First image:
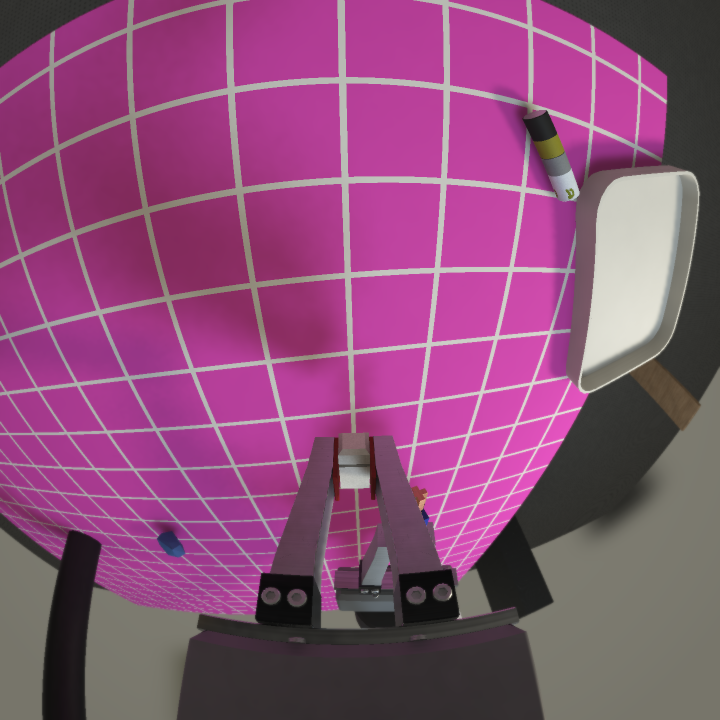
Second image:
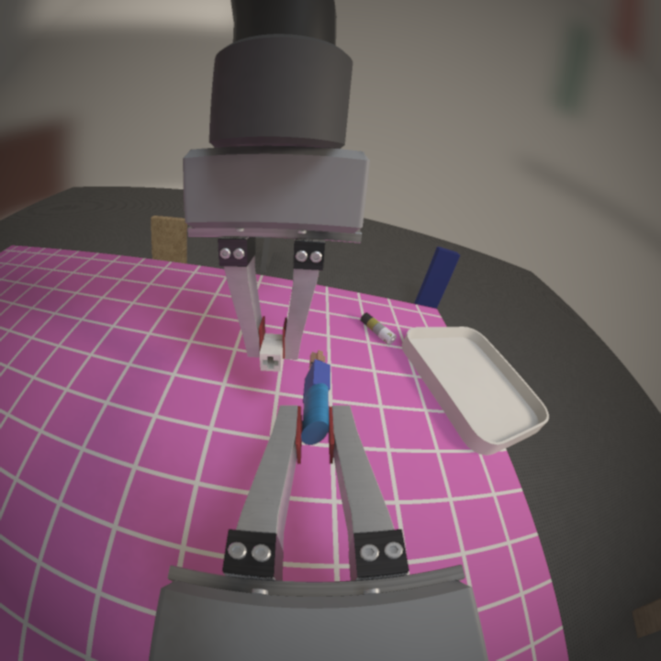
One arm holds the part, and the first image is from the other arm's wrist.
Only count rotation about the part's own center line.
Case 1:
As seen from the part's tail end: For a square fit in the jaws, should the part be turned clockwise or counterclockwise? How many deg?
Counterclockwise, 23 degrees
